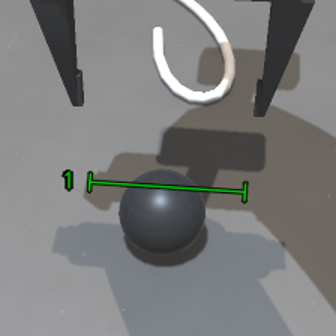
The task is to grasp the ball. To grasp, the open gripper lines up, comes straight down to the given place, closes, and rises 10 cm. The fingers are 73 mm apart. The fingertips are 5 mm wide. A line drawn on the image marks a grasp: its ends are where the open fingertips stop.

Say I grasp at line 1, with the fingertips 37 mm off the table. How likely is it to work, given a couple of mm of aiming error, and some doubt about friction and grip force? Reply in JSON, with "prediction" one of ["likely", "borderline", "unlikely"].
{"prediction": "unlikely"}
